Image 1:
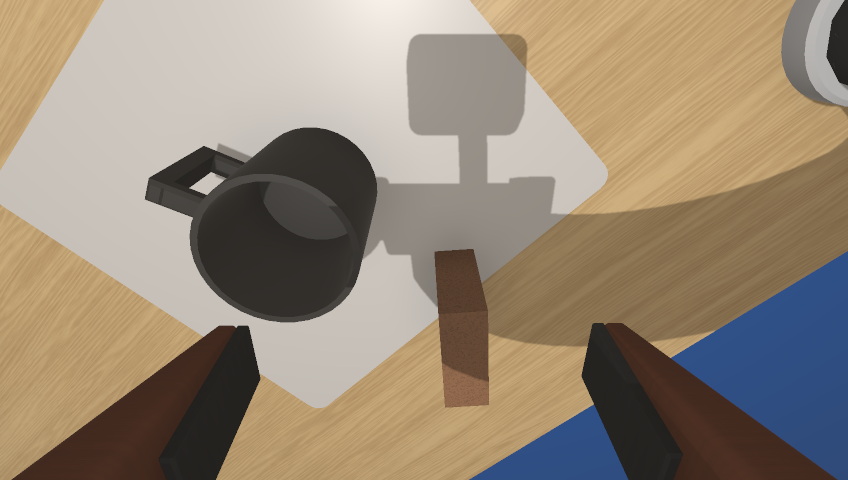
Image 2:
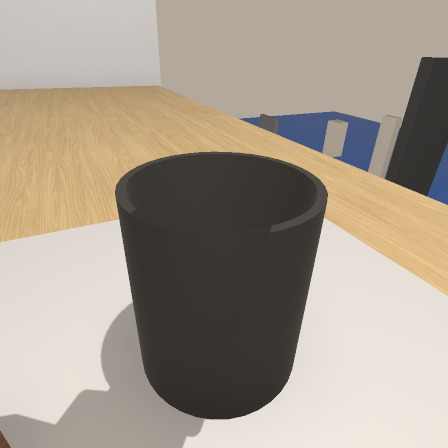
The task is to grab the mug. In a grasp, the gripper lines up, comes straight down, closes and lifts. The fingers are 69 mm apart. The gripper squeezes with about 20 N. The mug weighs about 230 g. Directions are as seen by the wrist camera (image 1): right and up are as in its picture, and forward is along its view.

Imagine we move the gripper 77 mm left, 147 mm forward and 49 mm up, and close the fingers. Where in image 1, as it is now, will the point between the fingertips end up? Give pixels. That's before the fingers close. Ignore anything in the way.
[282, 192]

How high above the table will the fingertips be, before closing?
53 mm

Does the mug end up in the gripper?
No.

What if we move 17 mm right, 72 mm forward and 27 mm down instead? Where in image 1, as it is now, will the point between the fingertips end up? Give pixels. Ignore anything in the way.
[468, 375]

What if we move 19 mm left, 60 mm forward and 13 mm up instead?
[366, 268]

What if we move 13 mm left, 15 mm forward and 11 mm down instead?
[366, 379]

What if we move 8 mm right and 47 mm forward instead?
[448, 313]
